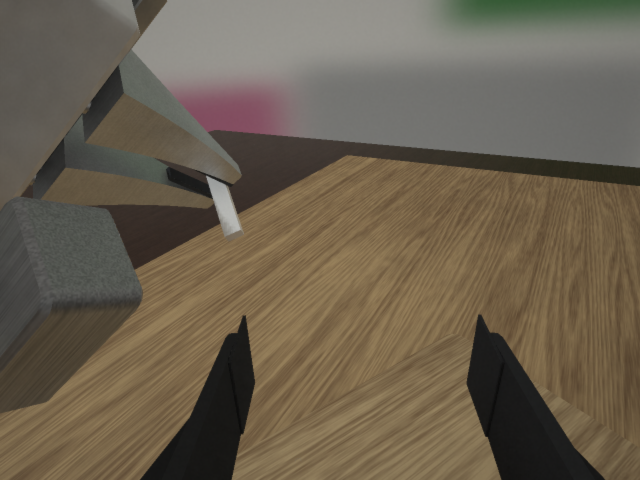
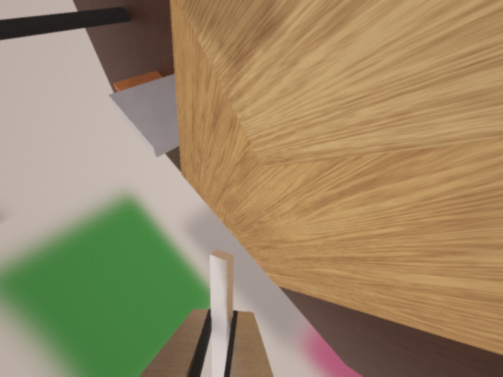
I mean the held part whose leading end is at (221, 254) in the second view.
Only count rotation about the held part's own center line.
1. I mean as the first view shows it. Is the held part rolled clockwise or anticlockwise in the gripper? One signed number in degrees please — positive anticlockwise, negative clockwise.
-26
